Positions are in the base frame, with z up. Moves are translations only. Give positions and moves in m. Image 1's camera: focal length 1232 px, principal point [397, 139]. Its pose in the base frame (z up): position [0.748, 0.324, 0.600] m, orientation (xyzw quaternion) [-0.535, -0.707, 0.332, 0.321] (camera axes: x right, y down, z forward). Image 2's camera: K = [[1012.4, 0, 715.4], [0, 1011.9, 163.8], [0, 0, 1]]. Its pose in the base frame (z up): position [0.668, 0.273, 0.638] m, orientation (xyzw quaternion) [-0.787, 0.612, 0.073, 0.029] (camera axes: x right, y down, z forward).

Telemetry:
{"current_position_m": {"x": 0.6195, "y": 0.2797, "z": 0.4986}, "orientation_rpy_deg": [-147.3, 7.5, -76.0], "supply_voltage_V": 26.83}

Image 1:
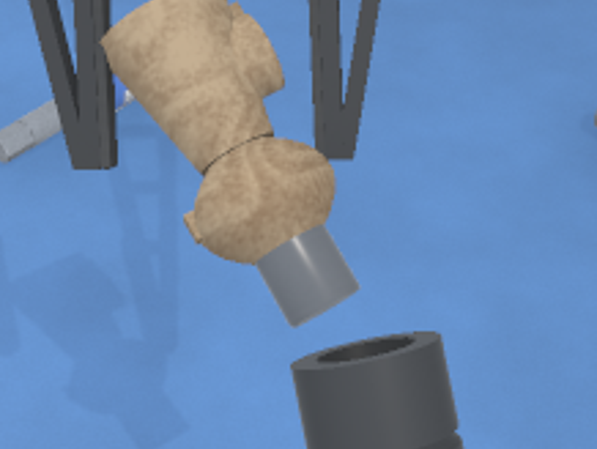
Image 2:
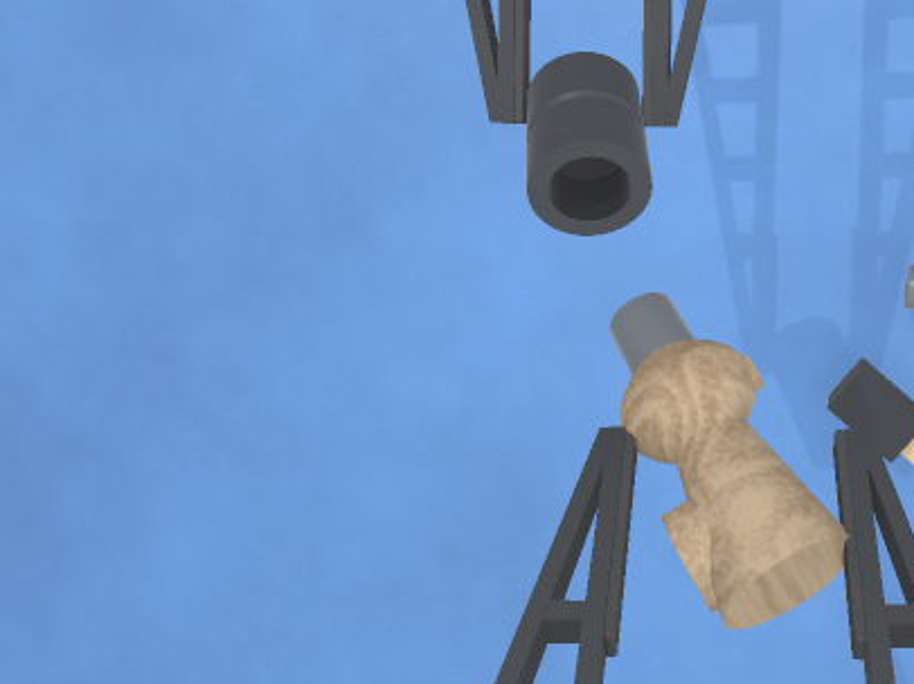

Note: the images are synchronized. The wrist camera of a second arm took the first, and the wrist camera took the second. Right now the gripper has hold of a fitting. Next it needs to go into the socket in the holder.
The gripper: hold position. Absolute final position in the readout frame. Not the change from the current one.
{"x": 0.6195, "y": 0.2797, "z": 0.4986}
